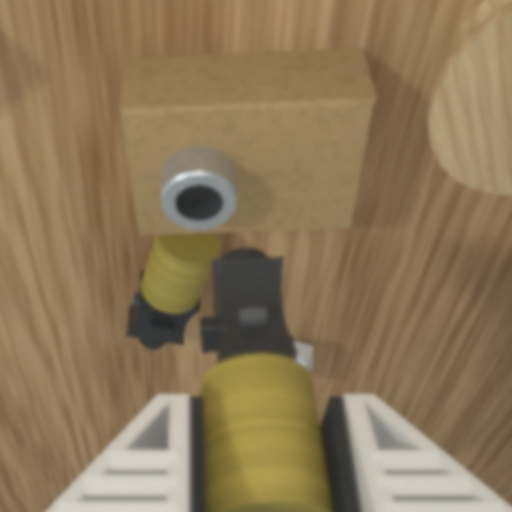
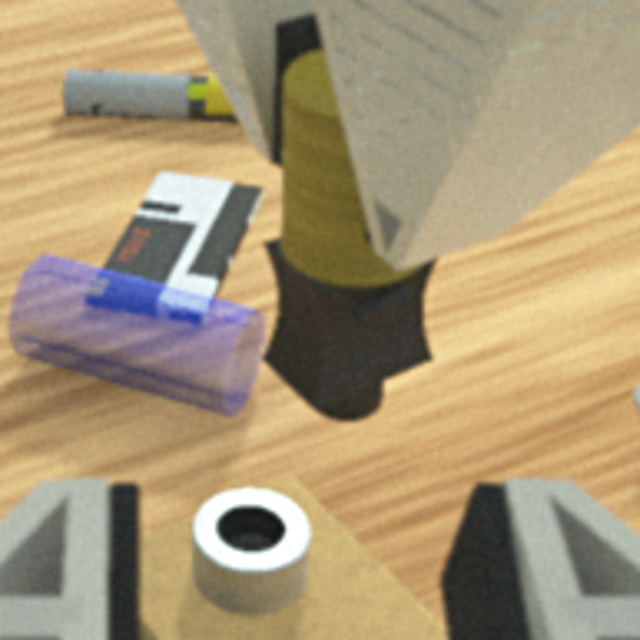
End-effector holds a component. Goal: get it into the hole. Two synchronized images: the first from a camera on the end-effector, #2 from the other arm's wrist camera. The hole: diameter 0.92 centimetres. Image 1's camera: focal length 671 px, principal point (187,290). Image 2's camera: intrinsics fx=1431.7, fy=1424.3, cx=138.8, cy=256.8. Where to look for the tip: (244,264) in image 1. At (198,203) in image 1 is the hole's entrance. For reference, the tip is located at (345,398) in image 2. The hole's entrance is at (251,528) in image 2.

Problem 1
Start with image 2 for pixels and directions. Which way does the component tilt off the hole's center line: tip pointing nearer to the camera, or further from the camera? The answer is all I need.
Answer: further
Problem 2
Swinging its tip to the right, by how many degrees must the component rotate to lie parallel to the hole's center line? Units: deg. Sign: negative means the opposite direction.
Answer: -1
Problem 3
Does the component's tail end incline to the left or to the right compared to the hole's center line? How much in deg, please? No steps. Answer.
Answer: left, 1°
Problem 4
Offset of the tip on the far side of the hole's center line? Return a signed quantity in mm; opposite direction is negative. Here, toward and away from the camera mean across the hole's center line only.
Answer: -1
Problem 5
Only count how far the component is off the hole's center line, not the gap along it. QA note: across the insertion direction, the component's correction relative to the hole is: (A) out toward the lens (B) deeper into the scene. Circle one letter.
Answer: B
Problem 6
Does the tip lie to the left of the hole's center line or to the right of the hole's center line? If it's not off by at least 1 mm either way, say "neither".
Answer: right
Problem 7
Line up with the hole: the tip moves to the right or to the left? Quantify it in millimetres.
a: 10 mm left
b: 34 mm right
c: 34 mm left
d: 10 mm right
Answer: a
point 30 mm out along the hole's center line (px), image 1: (199,331)
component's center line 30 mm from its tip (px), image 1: (261,441)
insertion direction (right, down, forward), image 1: [0.01, -0.76, 0.65]
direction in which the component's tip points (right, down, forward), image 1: [-0.02, -0.79, 0.62]
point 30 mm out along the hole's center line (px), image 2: (257,332)
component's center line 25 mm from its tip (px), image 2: (355,215)
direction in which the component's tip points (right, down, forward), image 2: [0.04, 0.81, 0.58]
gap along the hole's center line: 23 mm
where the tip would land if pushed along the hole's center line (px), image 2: (333,542)
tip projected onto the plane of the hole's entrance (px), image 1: (238,171)
